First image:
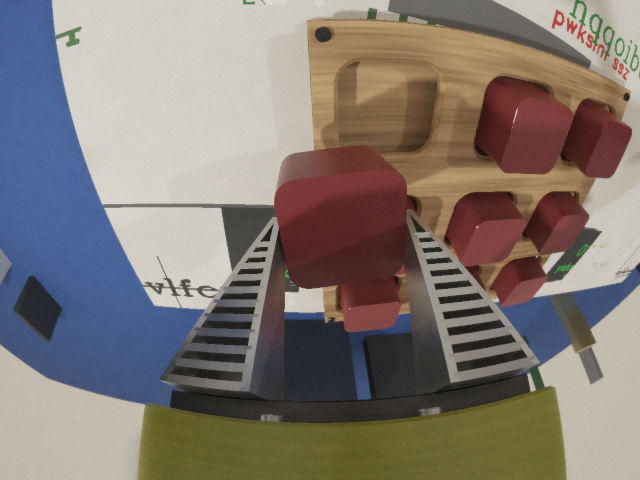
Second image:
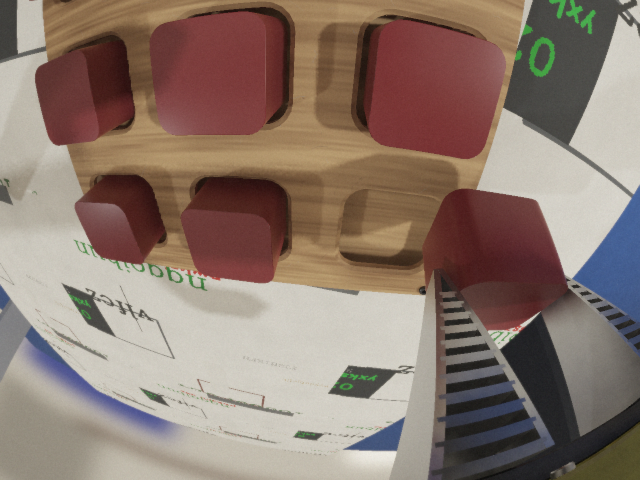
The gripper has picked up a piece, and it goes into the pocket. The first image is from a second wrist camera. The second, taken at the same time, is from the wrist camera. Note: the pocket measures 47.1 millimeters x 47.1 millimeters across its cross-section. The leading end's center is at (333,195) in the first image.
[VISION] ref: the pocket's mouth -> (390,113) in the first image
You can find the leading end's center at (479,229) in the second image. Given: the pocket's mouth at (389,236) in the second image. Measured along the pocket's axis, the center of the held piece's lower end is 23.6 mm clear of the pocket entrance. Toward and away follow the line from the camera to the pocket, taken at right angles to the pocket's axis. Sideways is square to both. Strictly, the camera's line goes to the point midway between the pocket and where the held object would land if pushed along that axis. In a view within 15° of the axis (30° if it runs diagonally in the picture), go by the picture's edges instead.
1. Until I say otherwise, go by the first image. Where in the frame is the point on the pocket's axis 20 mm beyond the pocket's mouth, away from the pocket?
(404,131)
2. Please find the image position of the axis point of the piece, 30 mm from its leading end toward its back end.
(343,229)
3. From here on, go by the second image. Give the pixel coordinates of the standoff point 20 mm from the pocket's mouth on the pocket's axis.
(393,266)
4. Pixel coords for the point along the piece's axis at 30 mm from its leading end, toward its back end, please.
(494,300)
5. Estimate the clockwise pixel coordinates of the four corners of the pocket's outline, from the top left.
(346,188), (449,201), (421,274), (336,266)
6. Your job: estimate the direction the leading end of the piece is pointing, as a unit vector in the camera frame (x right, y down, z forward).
[0.11, -0.82, 0.57]
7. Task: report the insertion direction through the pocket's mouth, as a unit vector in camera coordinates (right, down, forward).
[0.09, -0.64, 0.76]
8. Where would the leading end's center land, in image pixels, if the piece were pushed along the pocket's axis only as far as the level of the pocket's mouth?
(462,197)
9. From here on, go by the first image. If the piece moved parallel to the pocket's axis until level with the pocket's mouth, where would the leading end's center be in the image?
(328,166)
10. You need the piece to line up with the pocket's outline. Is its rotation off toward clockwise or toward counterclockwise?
It's off toward counterclockwise.
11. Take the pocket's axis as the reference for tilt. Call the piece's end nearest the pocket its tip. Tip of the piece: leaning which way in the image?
Left
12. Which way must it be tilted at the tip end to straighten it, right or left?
right
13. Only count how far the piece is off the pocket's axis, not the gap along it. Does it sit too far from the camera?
Yes.
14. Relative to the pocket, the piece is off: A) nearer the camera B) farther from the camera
B
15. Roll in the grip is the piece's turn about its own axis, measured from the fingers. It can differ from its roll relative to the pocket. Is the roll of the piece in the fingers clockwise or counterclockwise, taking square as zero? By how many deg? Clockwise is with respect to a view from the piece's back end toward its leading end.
Counterclockwise, 1°
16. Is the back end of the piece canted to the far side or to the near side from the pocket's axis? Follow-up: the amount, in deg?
Near side, 14°
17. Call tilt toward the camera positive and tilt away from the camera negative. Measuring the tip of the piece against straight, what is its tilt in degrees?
-14°
